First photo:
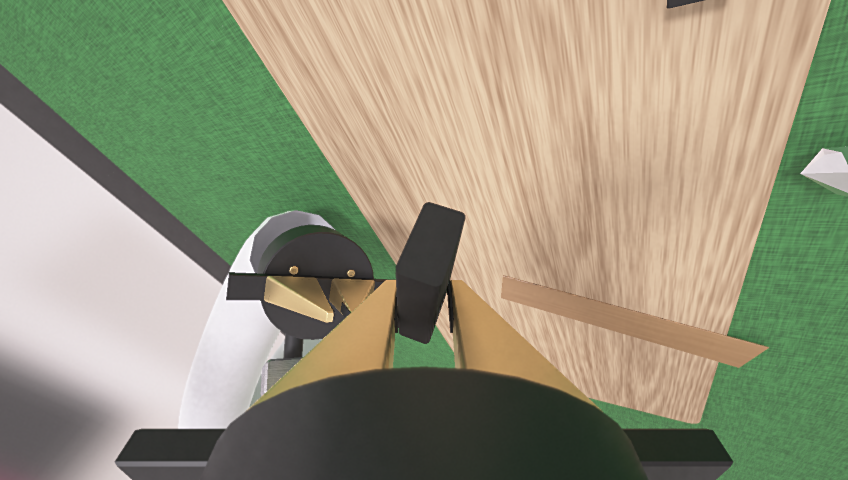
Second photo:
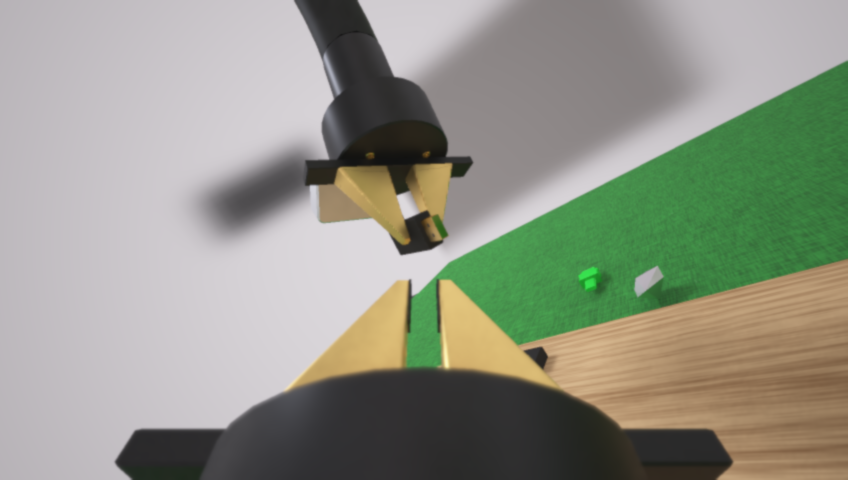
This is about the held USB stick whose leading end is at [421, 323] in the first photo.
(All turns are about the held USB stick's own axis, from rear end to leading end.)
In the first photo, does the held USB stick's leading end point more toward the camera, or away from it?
away
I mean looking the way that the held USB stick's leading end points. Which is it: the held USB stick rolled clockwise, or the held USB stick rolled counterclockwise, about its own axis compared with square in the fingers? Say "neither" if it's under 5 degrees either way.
clockwise
